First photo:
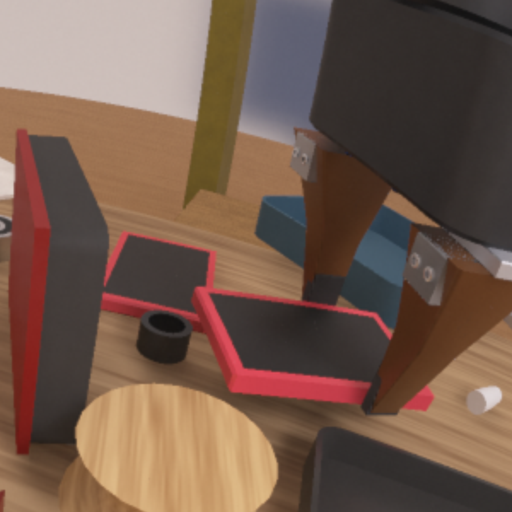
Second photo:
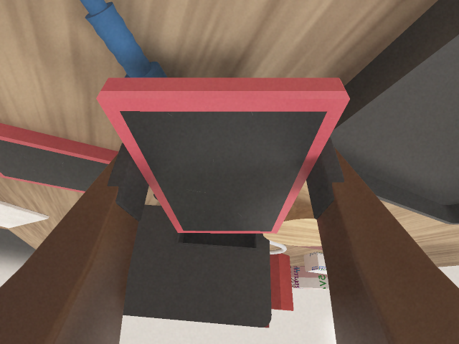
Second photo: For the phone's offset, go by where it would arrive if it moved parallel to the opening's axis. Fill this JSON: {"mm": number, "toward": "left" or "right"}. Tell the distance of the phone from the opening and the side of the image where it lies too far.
{"mm": 9.2, "toward": "right"}

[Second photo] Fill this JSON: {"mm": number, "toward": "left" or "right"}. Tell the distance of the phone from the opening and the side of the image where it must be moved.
{"mm": 9.2, "toward": "left"}

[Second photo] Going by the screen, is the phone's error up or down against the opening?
The error is down on the screen.

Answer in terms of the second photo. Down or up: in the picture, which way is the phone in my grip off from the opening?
down

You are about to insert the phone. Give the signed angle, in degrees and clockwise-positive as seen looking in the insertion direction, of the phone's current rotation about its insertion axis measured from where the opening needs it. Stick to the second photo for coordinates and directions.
-4°

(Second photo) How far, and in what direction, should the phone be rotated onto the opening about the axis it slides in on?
4 degrees clockwise

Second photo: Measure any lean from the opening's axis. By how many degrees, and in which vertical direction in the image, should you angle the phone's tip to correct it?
2° up

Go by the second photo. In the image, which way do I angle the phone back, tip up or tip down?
Tip up

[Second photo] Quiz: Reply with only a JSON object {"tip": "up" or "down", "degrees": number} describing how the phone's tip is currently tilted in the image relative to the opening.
{"tip": "down", "degrees": 2}
